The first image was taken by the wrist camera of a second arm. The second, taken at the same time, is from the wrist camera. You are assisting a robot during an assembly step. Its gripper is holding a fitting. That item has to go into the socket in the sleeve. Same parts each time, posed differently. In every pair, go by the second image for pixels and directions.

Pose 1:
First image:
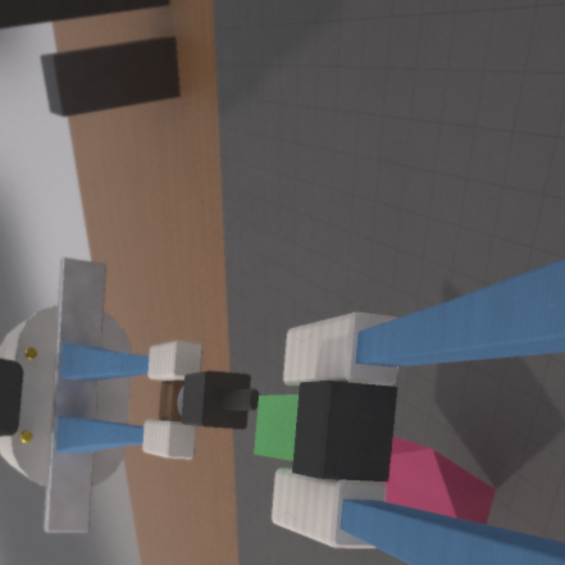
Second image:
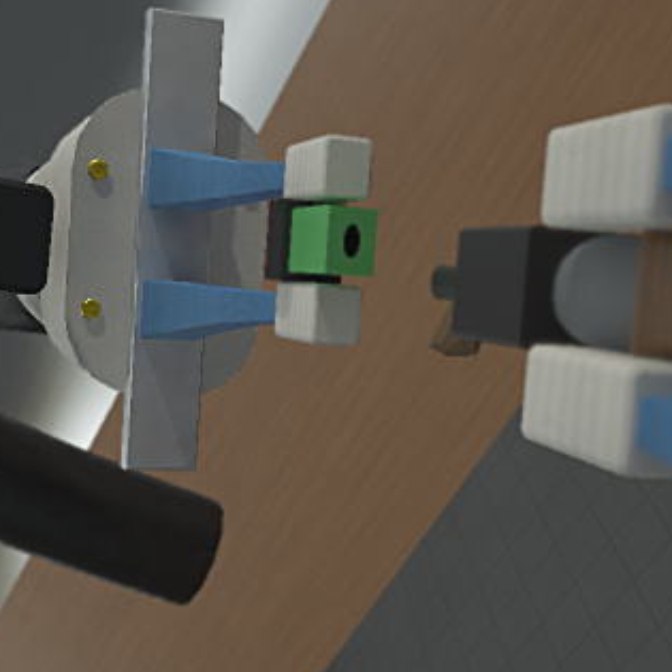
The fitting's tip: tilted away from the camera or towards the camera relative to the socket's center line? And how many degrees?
0°
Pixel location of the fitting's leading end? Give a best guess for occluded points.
(437, 282)
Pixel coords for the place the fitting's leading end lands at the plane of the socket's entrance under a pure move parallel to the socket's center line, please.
(377, 278)
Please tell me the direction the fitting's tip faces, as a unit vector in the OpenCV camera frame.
[-0.33, -0.10, 0.94]
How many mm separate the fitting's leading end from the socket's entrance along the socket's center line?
19 mm

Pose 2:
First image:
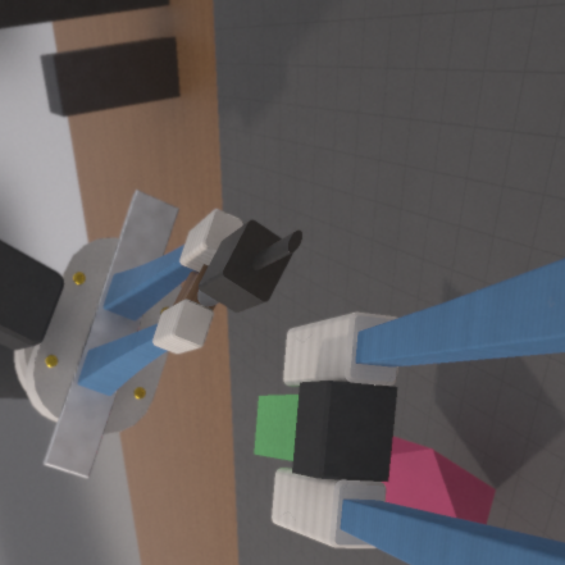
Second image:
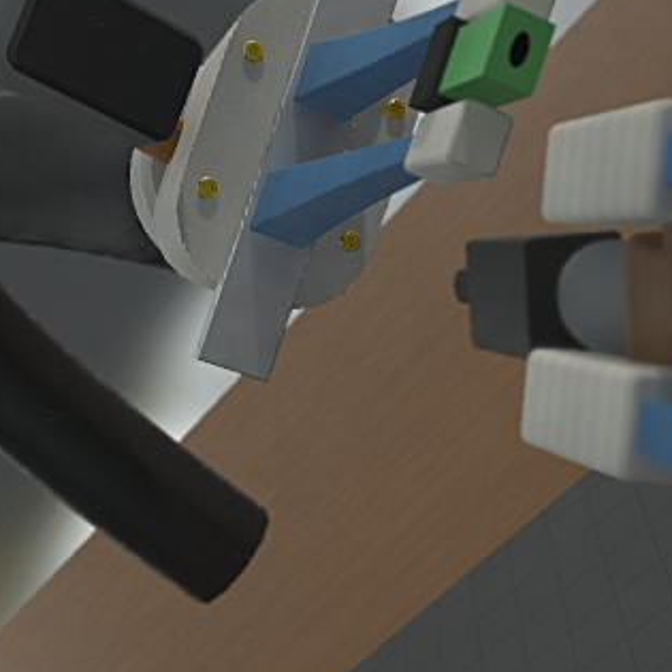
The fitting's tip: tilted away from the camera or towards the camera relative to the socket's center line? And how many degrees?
Towards, 1°
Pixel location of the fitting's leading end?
(461, 286)
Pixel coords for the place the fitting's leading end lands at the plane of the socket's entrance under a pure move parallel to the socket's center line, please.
(453, 285)
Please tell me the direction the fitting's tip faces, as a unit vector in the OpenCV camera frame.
[-0.25, -0.11, 0.96]
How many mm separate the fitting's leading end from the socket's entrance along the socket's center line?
3 mm
